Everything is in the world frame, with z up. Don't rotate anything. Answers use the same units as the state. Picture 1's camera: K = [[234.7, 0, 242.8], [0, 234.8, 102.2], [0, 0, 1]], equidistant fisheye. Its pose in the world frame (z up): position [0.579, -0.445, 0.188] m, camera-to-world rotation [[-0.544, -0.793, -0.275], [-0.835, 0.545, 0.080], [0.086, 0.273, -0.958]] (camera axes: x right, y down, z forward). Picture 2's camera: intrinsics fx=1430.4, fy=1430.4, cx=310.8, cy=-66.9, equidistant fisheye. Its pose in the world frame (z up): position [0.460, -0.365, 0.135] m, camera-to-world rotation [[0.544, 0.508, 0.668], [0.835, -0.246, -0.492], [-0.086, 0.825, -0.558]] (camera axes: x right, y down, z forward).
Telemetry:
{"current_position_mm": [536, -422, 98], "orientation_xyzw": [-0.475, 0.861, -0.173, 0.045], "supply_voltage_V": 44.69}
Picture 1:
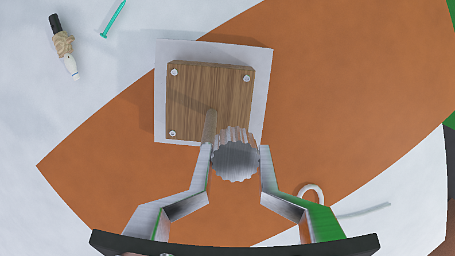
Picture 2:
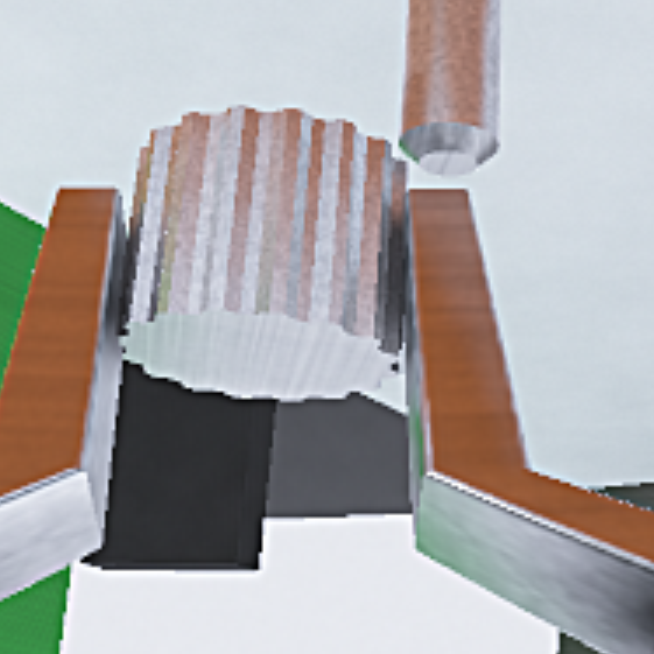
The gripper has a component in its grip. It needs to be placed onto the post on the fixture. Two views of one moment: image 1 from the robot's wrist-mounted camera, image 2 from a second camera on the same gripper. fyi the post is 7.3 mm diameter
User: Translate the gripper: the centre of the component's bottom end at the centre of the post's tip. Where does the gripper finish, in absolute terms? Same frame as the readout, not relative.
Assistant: [541, -410, 98]
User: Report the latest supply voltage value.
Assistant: 44.69 V
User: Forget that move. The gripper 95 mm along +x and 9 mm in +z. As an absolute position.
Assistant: [631, -422, 107]
